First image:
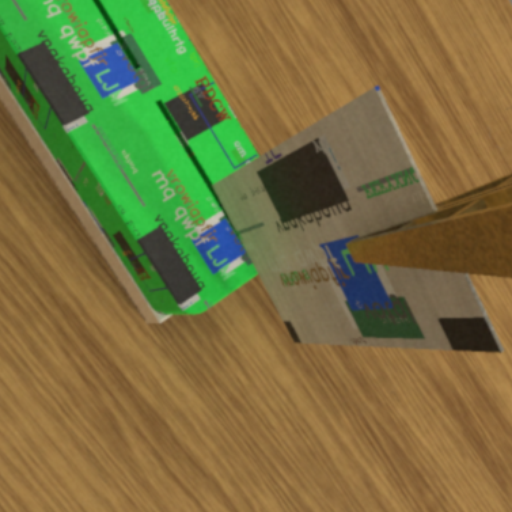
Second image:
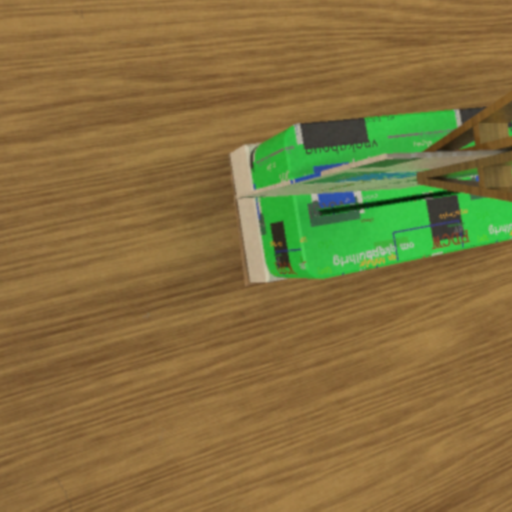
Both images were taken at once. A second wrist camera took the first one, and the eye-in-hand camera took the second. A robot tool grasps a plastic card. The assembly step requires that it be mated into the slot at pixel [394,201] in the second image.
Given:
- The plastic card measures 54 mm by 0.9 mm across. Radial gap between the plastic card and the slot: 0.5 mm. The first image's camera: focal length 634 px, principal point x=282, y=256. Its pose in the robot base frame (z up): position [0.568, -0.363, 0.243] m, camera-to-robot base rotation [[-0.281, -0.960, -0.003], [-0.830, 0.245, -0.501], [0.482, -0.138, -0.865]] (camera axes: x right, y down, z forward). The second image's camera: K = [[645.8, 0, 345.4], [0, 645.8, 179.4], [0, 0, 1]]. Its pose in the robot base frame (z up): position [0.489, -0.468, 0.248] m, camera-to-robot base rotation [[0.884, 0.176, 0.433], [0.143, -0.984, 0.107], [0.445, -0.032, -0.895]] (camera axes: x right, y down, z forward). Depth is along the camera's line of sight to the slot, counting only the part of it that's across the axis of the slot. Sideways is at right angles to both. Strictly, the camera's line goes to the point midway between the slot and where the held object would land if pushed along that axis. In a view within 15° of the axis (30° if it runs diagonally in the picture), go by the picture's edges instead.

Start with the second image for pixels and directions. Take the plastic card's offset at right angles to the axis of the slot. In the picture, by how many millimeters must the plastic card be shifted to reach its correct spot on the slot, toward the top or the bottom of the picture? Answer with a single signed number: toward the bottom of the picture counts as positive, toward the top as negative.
+7.9 mm

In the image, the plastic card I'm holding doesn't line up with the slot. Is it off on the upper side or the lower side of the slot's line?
upper

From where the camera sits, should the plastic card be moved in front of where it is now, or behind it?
behind

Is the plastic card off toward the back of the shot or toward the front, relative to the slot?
Toward the front

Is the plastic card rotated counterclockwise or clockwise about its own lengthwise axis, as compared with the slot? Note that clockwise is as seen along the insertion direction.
Clockwise

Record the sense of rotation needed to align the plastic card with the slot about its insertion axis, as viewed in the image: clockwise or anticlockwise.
anticlockwise

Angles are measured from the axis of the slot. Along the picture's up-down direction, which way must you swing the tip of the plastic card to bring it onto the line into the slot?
Downward

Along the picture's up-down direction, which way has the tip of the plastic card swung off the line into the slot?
Upward

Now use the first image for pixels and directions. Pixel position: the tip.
x=254, y=264

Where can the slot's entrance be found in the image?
x=205, y=177

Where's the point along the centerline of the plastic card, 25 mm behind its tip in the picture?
x=291, y=256

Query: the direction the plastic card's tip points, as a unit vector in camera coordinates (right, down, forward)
[-0.43, 0.10, 0.90]

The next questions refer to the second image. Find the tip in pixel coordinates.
x=323, y=191

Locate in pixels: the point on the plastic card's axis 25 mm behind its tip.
x=362, y=183

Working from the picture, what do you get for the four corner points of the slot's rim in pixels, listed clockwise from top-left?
x=320, y=209, x=458, y=188, x=459, y=193, x=321, y=215

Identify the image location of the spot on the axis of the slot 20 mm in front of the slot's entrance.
x=426, y=194

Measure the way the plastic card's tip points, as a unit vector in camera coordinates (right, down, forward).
[-0.43, 0.10, 0.90]

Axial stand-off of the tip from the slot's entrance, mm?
11.9 mm

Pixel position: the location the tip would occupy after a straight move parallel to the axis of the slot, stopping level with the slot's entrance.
x=308, y=196

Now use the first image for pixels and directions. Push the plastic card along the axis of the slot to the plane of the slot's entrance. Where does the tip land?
x=240, y=267
